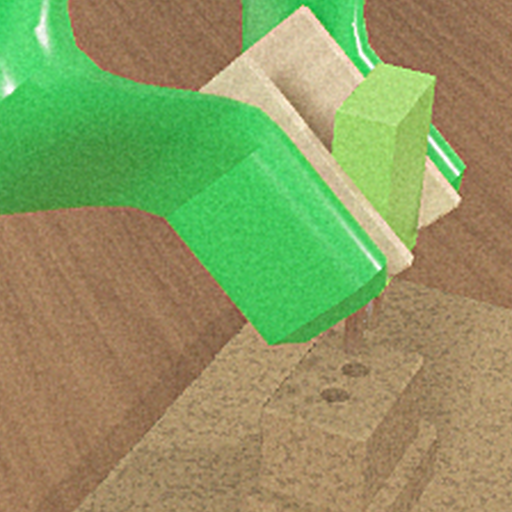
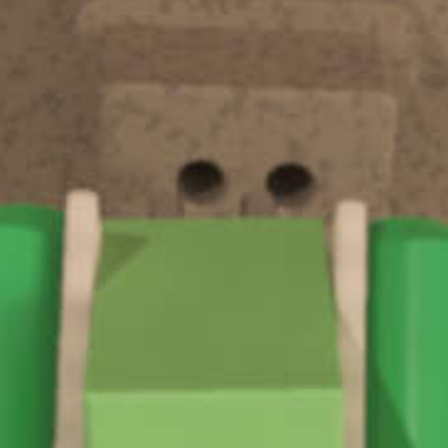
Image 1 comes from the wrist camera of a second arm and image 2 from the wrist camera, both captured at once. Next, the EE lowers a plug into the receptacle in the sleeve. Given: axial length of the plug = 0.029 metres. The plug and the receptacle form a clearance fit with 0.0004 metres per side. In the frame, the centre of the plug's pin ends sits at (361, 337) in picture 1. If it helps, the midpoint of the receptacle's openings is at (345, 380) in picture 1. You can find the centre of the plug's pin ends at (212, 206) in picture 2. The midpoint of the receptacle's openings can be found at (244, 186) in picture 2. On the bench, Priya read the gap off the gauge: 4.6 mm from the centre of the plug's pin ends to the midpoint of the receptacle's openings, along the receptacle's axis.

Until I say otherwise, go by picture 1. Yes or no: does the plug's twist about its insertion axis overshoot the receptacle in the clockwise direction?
No

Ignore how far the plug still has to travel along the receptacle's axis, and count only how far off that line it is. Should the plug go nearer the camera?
Yes

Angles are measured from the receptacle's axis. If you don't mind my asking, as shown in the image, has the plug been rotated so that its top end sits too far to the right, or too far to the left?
Its top end sits 2° too far to the right.

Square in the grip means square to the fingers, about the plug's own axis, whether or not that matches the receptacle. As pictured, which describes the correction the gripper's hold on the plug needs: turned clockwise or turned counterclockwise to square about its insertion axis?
It needs to be turned clockwise.

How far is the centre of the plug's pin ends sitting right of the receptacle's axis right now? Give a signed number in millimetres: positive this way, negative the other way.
1.4

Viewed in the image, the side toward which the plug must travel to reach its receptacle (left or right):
Left

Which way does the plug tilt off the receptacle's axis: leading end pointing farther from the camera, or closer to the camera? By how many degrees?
farther, 2°

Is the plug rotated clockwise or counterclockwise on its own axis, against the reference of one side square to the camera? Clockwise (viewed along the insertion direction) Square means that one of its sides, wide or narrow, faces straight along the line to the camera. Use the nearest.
clockwise

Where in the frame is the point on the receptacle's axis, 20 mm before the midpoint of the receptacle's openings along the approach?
(354, 214)

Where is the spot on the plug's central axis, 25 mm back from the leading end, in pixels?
(383, 127)

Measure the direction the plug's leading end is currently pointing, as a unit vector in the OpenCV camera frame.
[-0.07, 0.86, 0.50]

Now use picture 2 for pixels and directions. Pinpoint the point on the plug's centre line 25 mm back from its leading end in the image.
(213, 414)

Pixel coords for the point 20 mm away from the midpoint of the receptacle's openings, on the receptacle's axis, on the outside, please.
(242, 352)

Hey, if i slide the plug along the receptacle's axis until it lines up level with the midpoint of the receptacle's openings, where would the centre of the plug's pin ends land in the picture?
(213, 172)

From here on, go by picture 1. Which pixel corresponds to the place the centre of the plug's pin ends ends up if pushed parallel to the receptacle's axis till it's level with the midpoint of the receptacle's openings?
(359, 373)

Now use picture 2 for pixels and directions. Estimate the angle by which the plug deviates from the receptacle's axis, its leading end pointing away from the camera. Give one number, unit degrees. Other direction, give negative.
3

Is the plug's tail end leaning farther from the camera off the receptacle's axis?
no
